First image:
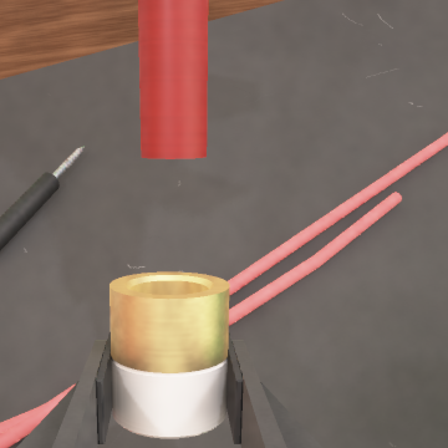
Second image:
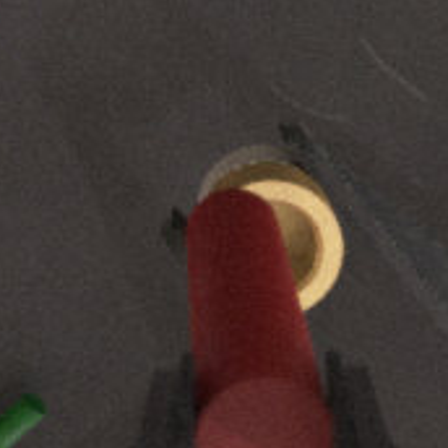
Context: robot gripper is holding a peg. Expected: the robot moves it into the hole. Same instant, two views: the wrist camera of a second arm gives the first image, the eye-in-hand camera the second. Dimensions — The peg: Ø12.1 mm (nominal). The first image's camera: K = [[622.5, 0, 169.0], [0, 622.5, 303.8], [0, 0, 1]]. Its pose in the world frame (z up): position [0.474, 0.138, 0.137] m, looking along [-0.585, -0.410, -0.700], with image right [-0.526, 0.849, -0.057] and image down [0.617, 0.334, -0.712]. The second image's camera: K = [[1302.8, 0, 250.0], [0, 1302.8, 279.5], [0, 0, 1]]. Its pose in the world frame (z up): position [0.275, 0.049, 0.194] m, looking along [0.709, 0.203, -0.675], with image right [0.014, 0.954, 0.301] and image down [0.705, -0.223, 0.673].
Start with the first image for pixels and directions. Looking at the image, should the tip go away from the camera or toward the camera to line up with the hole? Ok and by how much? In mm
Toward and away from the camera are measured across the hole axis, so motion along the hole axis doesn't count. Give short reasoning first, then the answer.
The first image: tip at (173, 156), hole at (169, 284)
The second image: tip at (233, 233), hole at (270, 251)
Let g be the gap along the axis, d the offset away from the first image's camera, and s the offset to the right in the first image
s ≈ 0.8 mm
In the first image it looks 23.4 mm out along the axis: 0.97 g + 0.22 d = 23.4
In the second image it looks -3.3 mm out along the axis: 0.3 g - 0.85 d - 0.43 s = -3.3
Solving: g = 21.6 mm, d = 11.1 mm
Answer: toward, 11.1 mm
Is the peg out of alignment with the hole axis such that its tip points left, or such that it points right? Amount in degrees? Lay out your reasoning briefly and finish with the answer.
Tip at (173, 156)
20 mm back along its center line: (173, 39)
If it were straight, that would be at (174, 40)
The difference has a component of 0.9 px left
At about 5.7 px/mm, that's 0.9 / 5.7 = 0.2 mm
Its back end leans asin(0.2 / 20) = 1° that way, so its tip points right
Answer: right, 1°
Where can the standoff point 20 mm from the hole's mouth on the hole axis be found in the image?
(169, 167)
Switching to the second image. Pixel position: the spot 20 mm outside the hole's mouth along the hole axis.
(280, 295)
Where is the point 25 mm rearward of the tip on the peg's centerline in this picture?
(244, 303)
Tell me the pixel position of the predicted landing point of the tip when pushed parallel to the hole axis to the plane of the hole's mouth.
(228, 190)
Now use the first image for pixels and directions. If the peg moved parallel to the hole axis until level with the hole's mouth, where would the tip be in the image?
(173, 271)
